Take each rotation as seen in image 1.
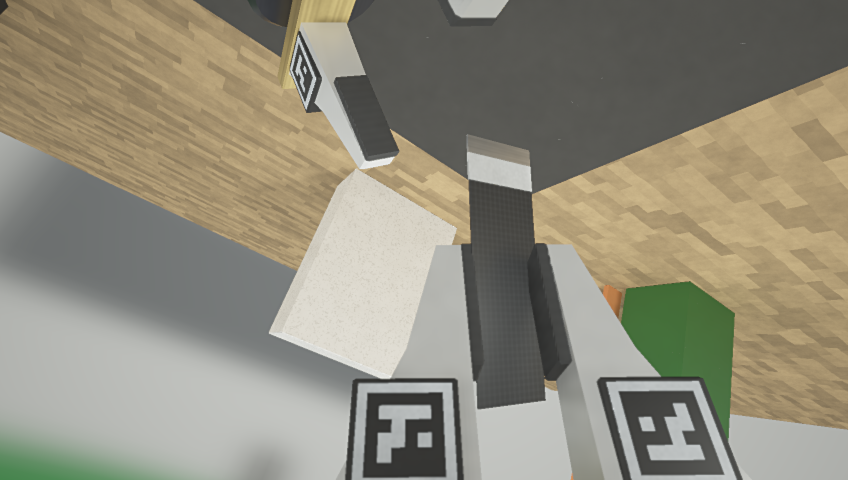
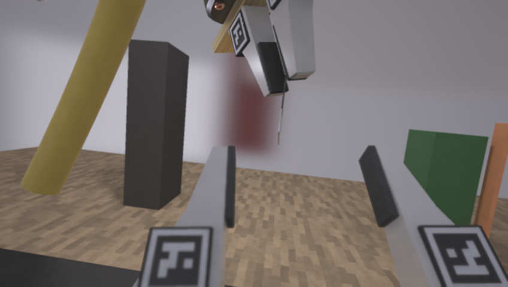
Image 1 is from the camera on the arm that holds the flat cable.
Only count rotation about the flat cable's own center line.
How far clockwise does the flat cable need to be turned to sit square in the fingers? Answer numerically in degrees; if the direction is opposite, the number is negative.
-30
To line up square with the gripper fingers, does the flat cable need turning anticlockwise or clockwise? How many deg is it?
30° anticlockwise
